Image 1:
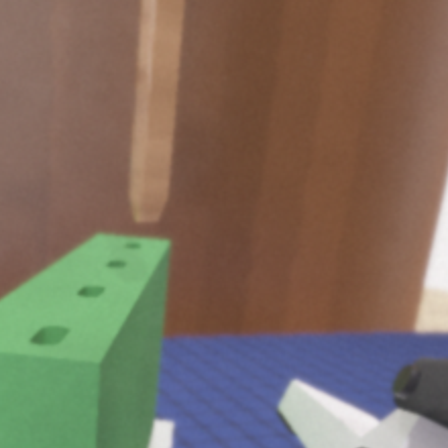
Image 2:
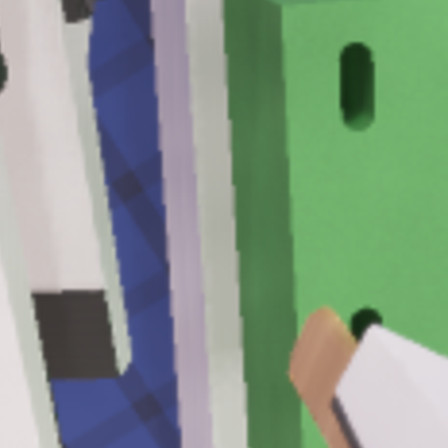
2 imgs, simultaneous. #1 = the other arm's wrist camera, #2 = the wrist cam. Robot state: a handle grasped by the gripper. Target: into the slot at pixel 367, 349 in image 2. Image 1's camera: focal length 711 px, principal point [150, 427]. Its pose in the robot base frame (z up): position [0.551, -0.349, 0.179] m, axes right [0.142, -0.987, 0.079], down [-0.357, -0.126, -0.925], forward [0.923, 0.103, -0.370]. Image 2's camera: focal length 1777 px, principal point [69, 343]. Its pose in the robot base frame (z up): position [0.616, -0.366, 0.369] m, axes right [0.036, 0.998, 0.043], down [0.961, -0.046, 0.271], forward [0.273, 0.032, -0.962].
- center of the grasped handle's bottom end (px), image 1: [146, 221]
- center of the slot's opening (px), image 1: [91, 291]
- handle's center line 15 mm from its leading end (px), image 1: [153, 124]
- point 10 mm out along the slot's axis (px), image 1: [94, 236]
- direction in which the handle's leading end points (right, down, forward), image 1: [-0.08, 0.93, 0.37]
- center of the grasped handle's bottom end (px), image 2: [307, 336]
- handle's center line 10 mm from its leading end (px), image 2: [322, 359]
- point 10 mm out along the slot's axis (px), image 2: [383, 371]
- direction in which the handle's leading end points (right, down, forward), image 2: [-0.04, -0.27, 0.96]
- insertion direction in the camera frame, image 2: [-0.04, -0.27, 0.96]
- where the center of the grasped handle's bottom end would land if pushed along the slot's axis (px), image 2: [287, 306]
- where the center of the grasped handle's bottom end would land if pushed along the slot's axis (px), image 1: [140, 303]

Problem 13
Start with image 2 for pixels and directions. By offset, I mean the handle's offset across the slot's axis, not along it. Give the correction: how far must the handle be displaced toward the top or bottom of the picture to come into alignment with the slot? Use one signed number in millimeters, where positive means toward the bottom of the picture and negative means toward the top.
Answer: +5.7 mm

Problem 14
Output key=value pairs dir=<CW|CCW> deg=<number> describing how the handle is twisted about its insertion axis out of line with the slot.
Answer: dir=CW deg=27

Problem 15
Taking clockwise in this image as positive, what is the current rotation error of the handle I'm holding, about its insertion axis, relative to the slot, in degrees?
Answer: +27°

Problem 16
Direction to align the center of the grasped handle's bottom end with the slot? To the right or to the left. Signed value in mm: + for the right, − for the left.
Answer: 10.4

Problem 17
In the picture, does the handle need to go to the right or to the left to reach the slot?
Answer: It needs to go to the right.
